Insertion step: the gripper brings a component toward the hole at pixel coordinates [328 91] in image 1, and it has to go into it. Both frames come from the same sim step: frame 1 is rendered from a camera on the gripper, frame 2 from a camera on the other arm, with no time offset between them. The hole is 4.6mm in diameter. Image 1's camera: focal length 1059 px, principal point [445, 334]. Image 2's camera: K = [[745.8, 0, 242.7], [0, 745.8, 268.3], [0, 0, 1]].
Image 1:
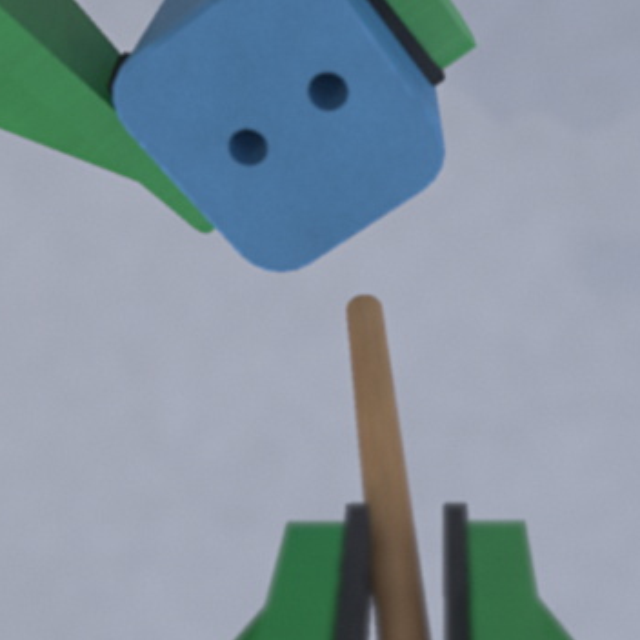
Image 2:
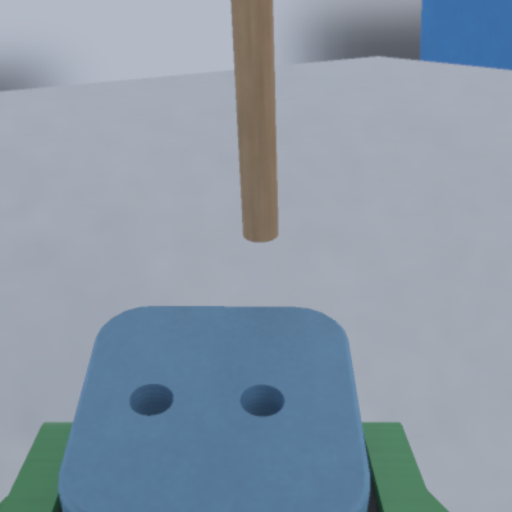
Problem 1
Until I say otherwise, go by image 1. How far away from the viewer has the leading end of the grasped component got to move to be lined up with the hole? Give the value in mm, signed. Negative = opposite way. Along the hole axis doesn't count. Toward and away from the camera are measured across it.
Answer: -24.6
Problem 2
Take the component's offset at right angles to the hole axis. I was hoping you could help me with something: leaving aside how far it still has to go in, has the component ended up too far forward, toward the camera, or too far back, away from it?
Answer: back
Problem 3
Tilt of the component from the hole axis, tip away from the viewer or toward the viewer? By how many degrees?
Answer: Toward, 1.0°
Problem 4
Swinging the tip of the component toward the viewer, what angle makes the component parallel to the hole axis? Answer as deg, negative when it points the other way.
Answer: -1.0
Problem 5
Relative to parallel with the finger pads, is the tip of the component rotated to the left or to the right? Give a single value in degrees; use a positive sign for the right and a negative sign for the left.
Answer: -6.8
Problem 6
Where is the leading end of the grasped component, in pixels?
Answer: [364, 309]
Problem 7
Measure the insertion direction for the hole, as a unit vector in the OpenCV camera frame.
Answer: [-0.06, -0.54, 0.84]
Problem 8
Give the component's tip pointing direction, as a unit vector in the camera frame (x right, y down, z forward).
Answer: [-0.13, -0.55, 0.82]
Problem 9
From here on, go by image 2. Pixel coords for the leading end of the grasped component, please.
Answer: [260, 233]
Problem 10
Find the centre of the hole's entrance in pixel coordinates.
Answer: [151, 399]
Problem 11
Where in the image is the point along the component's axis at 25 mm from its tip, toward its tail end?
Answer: [252, 28]
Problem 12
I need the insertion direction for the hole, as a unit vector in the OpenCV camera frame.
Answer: [0.00, 0.82, 0.57]
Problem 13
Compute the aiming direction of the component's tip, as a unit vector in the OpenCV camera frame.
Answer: [0.05, 0.85, 0.52]
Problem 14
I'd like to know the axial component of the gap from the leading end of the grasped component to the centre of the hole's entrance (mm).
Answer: 6.3 mm
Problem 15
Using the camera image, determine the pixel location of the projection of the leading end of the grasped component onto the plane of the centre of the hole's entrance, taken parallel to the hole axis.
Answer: [260, 275]
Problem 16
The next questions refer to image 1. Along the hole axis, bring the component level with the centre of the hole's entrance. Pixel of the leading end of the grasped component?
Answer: [364, 284]
